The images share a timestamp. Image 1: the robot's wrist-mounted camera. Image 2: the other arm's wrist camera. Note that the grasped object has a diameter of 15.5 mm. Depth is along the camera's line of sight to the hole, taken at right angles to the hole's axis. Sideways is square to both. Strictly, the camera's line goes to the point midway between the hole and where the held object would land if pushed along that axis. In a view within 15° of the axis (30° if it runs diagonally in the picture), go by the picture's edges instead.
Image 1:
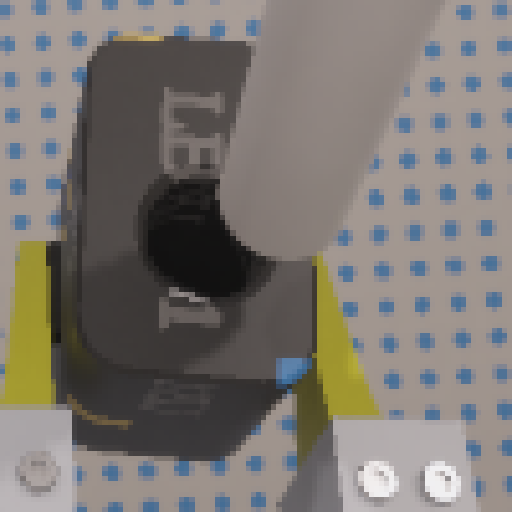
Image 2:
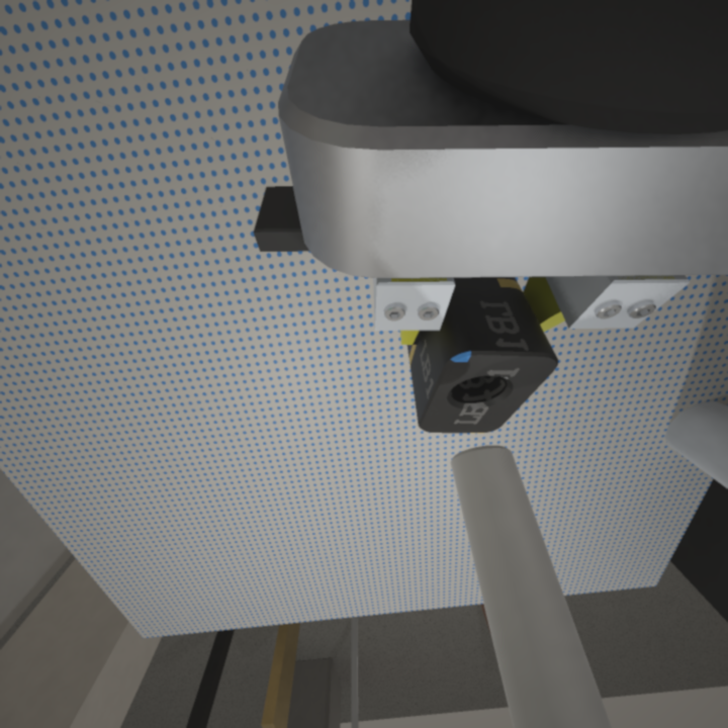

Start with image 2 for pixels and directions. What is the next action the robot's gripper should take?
Swing the grasped object's back end 2° left and 3° towards the camera, pivoting on its tip. Move the grasped object 4.4 mm right and 4.4 mm away from the camera. Then push it straight in.
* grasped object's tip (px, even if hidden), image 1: (281, 201)
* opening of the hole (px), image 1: (208, 233)
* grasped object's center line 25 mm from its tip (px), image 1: (311, 117)
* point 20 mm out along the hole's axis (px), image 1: (233, 182)
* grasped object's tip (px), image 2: (479, 454)
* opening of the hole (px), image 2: (479, 393)
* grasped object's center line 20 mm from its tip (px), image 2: (505, 543)
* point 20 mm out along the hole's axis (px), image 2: (498, 457)
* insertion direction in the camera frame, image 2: [-0.02, -0.79, 0.61]
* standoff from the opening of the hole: 20.1 mm
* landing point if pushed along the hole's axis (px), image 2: (462, 390)
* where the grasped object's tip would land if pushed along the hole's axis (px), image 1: (252, 251)
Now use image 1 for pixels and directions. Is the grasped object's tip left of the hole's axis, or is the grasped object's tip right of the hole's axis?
right
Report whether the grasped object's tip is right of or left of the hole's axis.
right
